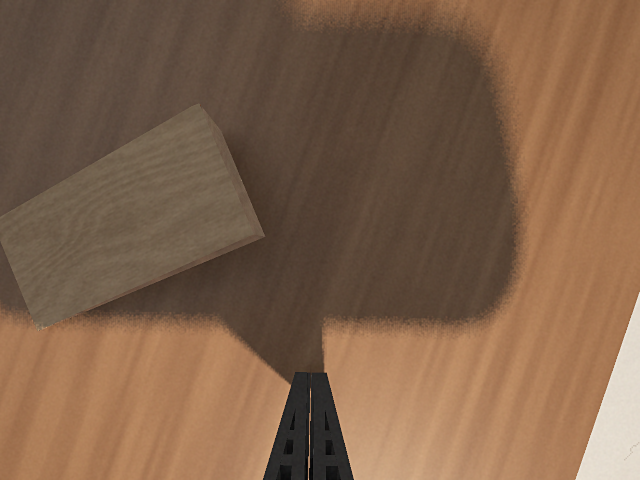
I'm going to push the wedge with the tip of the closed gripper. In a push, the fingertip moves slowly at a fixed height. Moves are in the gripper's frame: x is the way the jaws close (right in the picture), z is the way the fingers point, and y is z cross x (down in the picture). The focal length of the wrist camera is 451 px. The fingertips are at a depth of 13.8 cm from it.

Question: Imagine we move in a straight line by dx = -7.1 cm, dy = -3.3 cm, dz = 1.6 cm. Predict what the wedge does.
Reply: It slides, and turns clockwise by about 25° (seen from above).

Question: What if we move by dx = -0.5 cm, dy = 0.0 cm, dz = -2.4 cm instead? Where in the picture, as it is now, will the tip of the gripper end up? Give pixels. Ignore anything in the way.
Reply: (291, 451)
